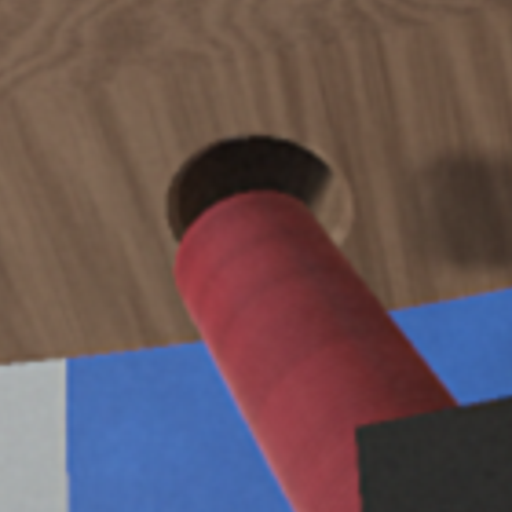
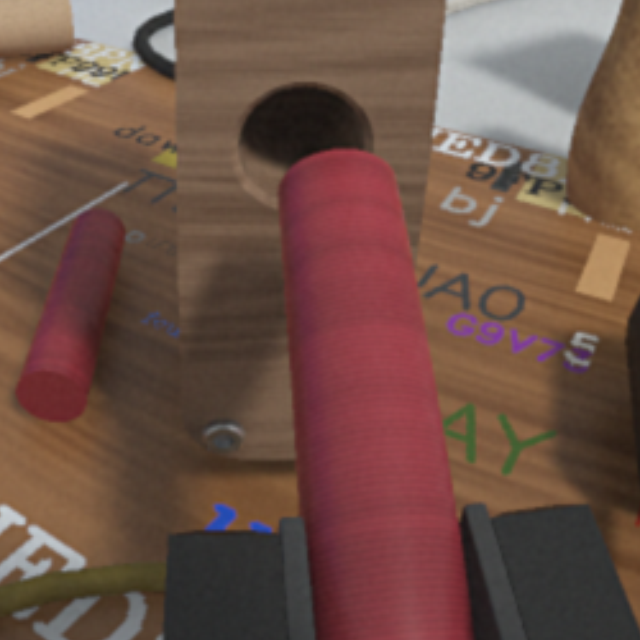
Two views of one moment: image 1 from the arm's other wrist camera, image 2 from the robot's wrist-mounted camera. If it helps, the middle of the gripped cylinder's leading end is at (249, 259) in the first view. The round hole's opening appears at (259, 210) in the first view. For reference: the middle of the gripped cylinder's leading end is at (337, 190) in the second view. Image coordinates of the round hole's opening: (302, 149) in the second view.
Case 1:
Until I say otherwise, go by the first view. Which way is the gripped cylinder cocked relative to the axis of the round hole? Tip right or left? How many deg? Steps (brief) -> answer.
Tip at (249, 259)
10 mm back along its center line: (298, 335)
If it were straight, that would be at (247, 350)
The difference has a component of 50.5 px right
At about 15.04 px/mm, that's 50.5 / 15.04 = 3.4 mm
Its back end leans asin(3.4 / 10) = 20° that way, so its tip points left
Final answer: Left, 20°
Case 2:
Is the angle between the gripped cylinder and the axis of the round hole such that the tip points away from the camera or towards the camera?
Away
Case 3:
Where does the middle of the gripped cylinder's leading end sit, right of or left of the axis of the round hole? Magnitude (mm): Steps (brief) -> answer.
Tip at (249, 259), round hole at (259, 210)
Gap along the axis ≈ 9.3 mm
Pushed straight in, it lands at (251, 187)
Its miss has a component of 8.1 px left
Scale that way ≈ 12.43 px/mm
Offset = 8.1 / 12.43 = 0.7 mm
Final answer: Left, 0.7 mm
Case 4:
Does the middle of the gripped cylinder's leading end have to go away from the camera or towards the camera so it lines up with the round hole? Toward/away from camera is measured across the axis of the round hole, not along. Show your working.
The first view: tip at (249, 259), round hole at (259, 210)
The second view: tip at (337, 190), round hole at (302, 149)
Let g be the gap along the axis, d the offset away from the first view's camera, and s the offset to the right in the first view
s ≈ -0.7 mm
In the first view it looks 3.6 mm out along the axis: 0.59 g + 0.8 d = 3.6
In the second view it looks 4.6 mm out along the axis: 0.45 g - 0.41 d + 0.8 s = 4.6
Solving: g = 9.3 mm, d = -2.4 mm
Final answer: Away
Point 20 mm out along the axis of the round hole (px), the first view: (256, 382)
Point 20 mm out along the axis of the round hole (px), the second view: (324, 253)
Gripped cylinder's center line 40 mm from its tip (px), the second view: (387, 618)
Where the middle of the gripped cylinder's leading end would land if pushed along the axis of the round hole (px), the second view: (325, 148)
